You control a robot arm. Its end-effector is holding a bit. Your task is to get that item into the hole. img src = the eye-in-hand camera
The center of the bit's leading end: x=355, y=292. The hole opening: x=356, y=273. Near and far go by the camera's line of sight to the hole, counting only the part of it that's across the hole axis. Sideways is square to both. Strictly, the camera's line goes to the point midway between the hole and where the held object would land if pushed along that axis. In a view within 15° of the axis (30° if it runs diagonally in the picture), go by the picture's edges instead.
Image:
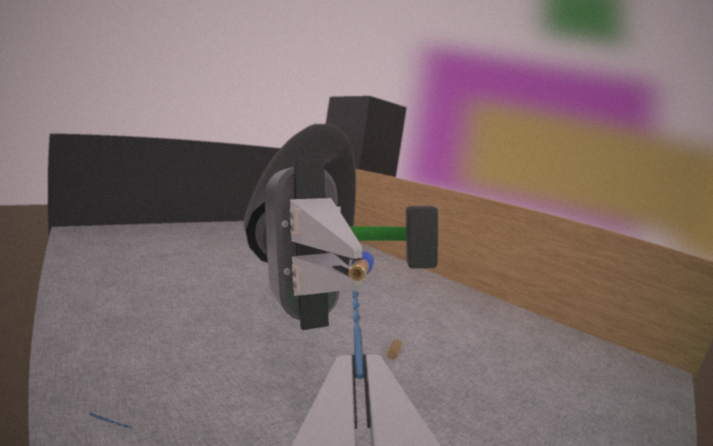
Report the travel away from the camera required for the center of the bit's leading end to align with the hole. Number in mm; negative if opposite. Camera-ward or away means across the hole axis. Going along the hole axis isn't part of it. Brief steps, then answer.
Leading end at x=355, y=292, hole at x=356, y=273
Gap along the axis ≈ 7.2 mm
Pushed straight in, it lands at x=357, y=287
Its miss has a component of 11.9 px farther from the camera
Scale that way ≈ 1.92 px/mm
Offset = 11.9 / 1.92 = 6.2 mm
So: -6.2
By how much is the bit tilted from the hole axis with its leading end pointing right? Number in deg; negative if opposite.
-18
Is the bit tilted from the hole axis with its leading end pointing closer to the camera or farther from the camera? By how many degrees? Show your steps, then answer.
Leading end at x=355, y=292
50 mm back along its center line: x=359, y=374
If it were straight, that would be at x=331, y=338
The difference has a component of 23.3 px farther from the camera
At about 2.36 px/mm, that's 23.3 / 2.36 = 9.9 mm
Its rear end leans asin(9.9 / 50) = 11° that way, so its leading end points closer to the camera
So: closer, 11°
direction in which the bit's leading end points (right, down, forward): [-0.03, -0.45, 0.89]
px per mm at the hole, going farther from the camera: 1.9
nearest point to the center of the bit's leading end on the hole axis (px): x=354, y=277
